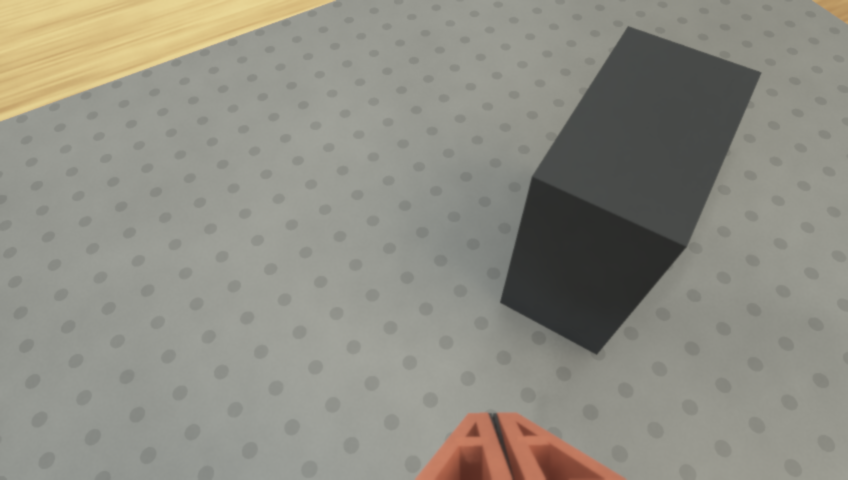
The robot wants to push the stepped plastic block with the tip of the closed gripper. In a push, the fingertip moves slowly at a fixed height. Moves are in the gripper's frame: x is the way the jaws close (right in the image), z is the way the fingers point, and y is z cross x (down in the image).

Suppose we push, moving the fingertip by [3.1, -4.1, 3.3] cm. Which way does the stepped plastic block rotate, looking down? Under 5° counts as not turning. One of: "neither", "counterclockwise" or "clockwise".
neither
